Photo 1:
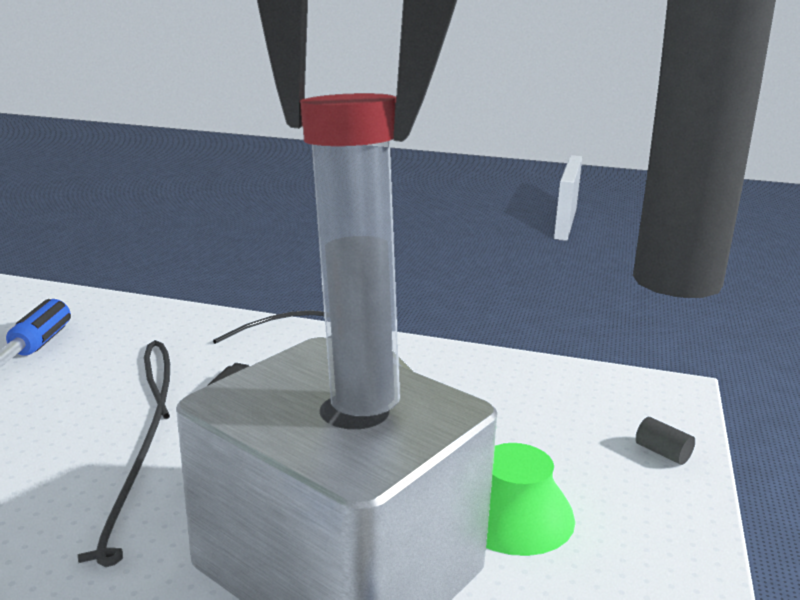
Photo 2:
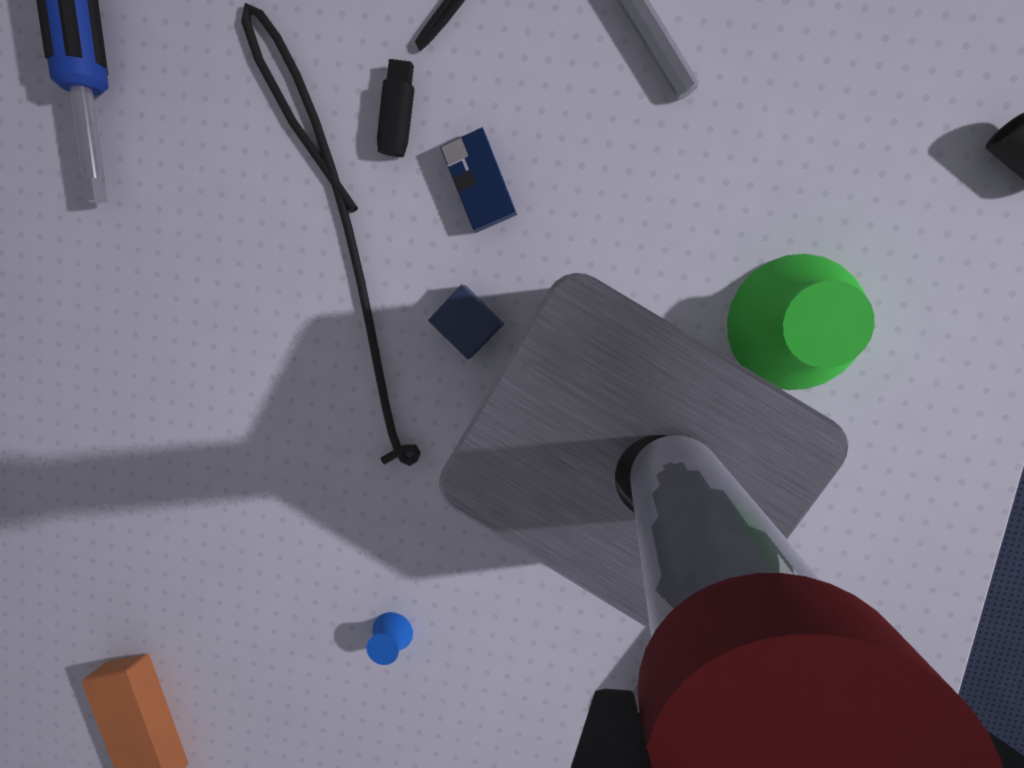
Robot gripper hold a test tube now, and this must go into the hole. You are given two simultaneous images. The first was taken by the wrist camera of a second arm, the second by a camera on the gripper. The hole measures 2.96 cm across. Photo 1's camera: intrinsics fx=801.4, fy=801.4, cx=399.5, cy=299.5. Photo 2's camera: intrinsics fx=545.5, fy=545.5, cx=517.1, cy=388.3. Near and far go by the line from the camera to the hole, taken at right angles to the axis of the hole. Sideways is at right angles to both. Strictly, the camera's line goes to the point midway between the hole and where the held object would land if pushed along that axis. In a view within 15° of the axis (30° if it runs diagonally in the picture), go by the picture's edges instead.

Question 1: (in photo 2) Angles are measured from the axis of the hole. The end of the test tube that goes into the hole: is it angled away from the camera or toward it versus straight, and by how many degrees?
Away from the camera, 4°
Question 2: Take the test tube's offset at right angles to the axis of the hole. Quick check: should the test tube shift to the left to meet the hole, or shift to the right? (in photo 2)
It should shift to the left.
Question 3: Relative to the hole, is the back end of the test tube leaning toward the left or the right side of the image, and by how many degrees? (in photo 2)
Toward the left side, 2 degrees
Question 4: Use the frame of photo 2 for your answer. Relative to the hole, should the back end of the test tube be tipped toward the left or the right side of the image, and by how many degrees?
Toward the right side, 2 degrees
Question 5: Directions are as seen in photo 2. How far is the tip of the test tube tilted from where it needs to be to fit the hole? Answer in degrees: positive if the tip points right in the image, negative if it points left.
+2°
